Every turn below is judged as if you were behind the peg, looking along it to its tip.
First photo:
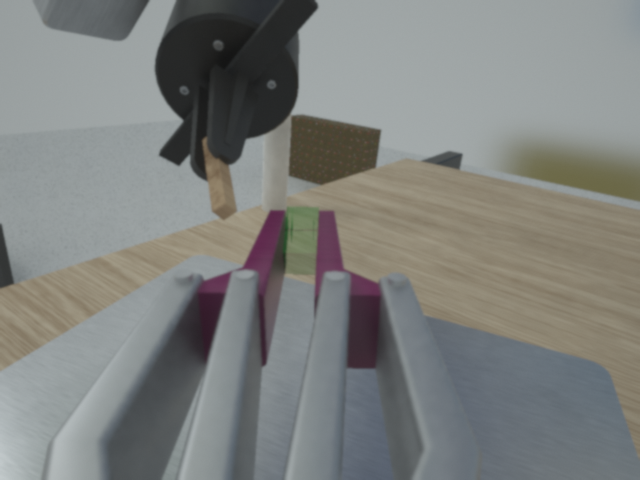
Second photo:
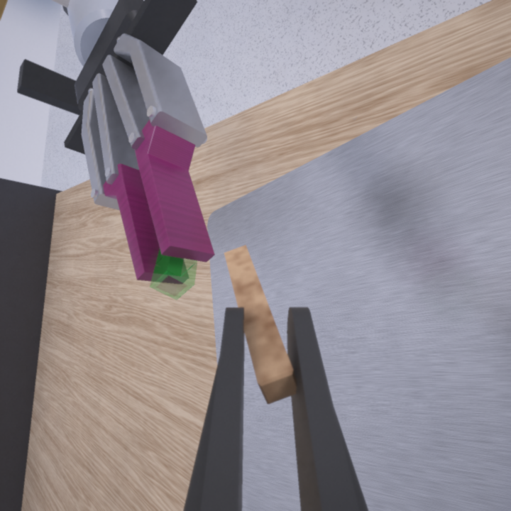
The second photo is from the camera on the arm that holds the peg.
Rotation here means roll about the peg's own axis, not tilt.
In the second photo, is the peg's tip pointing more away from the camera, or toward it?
away
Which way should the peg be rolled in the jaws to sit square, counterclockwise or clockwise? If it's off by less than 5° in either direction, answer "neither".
clockwise
